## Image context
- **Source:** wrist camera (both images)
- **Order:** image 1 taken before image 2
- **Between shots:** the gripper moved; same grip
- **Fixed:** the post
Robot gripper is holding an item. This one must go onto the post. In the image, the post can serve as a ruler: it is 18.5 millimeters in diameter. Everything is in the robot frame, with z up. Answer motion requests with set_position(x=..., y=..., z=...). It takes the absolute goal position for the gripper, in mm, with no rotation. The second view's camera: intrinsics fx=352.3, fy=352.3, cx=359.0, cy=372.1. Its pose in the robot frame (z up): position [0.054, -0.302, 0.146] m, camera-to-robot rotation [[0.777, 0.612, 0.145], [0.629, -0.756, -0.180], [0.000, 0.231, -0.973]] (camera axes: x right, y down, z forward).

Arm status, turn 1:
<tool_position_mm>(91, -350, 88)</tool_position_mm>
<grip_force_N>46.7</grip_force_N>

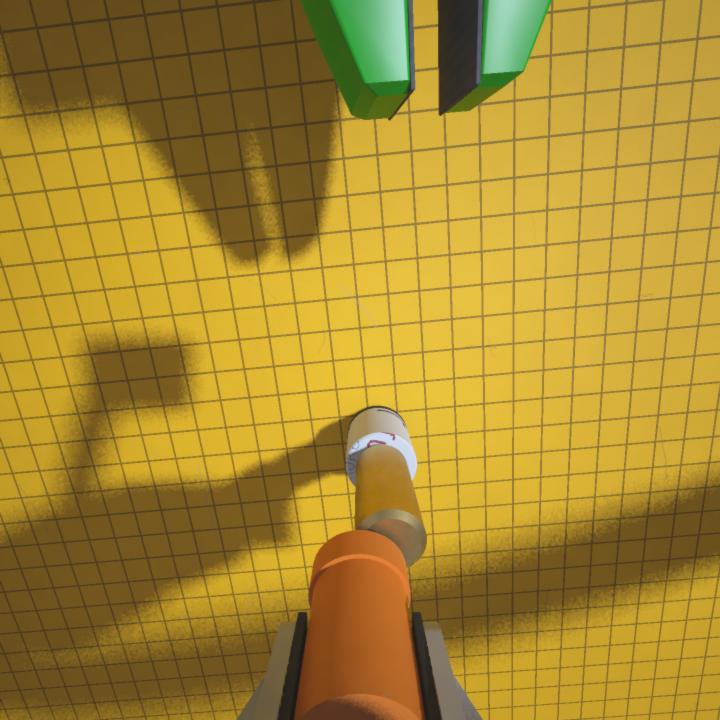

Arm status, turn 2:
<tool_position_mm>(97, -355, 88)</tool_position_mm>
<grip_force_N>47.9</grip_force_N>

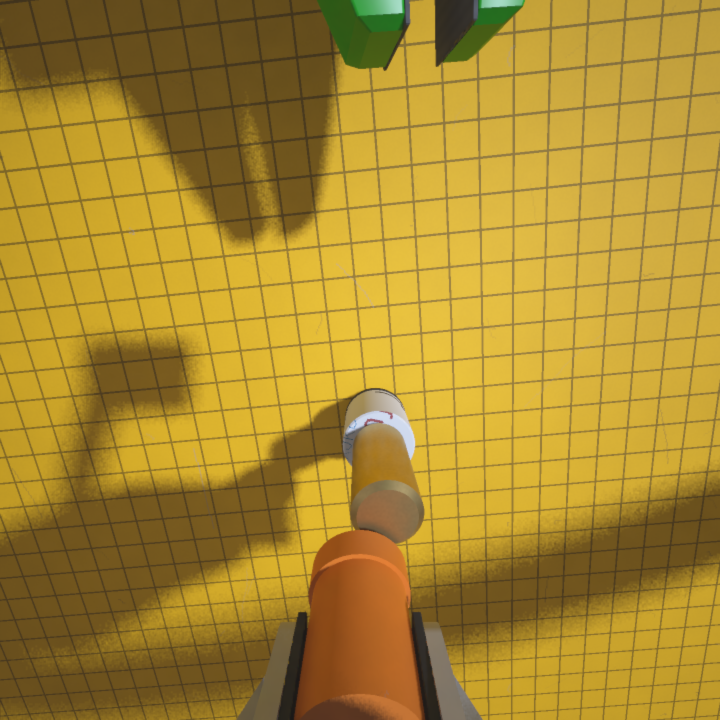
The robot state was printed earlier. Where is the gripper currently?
(97, -355, 88)
